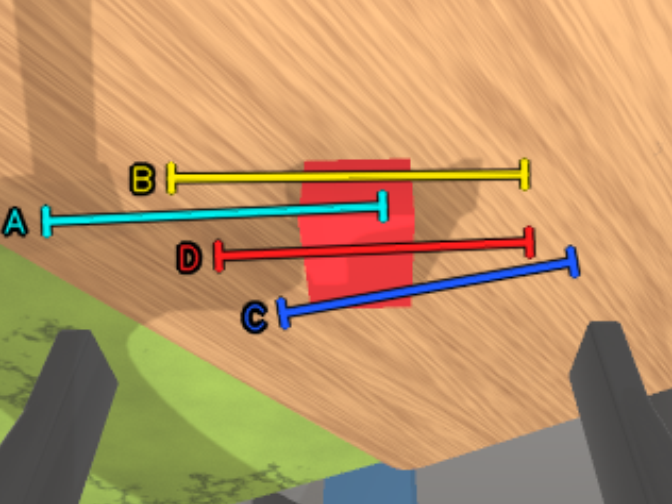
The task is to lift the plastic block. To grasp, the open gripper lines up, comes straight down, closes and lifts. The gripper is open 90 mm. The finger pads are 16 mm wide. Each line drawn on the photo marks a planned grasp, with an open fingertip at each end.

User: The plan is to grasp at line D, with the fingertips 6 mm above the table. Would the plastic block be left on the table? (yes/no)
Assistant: no
